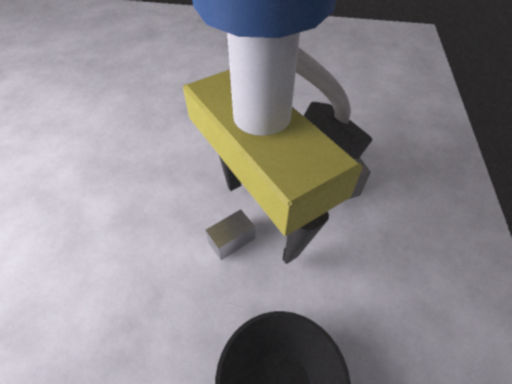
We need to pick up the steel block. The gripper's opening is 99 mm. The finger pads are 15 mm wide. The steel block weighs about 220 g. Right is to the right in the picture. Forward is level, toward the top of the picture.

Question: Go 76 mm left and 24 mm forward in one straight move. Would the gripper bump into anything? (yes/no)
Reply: yes
